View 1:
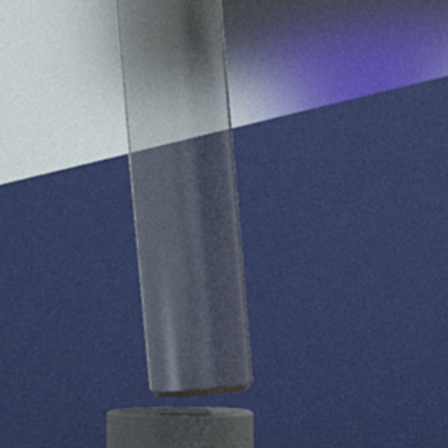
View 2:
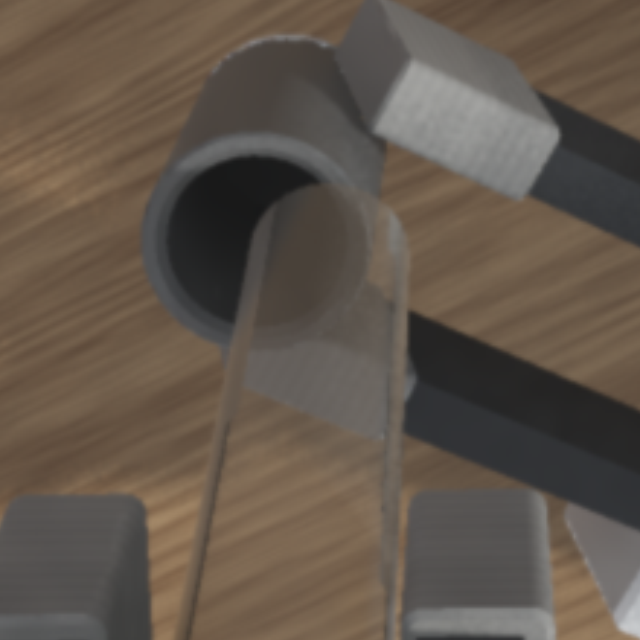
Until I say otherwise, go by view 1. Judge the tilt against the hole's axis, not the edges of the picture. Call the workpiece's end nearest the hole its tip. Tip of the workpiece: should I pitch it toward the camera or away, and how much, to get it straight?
Toward, 3°
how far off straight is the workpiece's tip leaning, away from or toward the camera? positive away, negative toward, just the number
+3°
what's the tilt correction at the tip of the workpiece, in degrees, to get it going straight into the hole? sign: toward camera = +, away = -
+3°
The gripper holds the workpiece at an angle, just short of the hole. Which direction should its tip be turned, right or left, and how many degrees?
Left, 5 degrees
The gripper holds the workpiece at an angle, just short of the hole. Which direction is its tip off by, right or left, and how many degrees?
Right, 5 degrees
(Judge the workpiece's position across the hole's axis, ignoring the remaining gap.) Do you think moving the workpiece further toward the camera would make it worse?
Yes
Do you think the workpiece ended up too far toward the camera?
Yes
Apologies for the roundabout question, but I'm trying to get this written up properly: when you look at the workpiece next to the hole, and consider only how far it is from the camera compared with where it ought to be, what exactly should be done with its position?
Move it farther from the camera
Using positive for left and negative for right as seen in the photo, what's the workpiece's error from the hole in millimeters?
-3 mm
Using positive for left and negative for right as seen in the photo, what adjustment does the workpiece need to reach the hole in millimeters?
+3 mm
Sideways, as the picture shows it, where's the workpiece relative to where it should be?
Too far right
